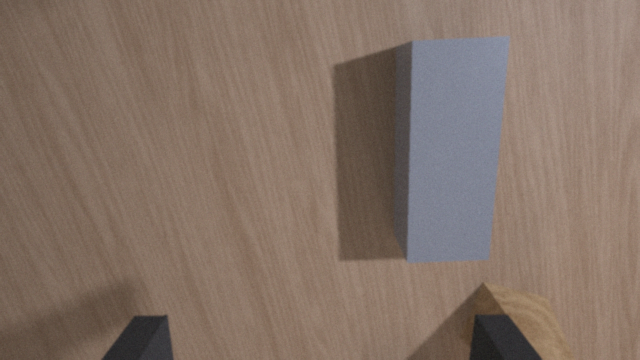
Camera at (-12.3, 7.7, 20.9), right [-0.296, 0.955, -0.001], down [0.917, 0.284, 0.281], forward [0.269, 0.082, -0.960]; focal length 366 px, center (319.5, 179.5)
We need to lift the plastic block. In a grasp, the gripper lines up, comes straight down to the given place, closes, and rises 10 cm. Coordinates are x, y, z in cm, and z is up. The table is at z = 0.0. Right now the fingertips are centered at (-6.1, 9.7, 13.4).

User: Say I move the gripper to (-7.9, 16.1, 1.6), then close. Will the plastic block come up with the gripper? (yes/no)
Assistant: yes

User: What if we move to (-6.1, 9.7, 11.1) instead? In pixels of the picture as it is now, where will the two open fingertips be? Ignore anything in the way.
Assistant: (201, 295) and (440, 294)

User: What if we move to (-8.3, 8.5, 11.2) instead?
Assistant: (175, 222) and (431, 222)

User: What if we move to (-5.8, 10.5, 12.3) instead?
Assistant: (216, 337) and (477, 336)

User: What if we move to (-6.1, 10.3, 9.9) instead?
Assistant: (230, 280) and (447, 279)

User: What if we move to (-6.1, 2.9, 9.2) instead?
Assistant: (23, 210) and (237, 210)
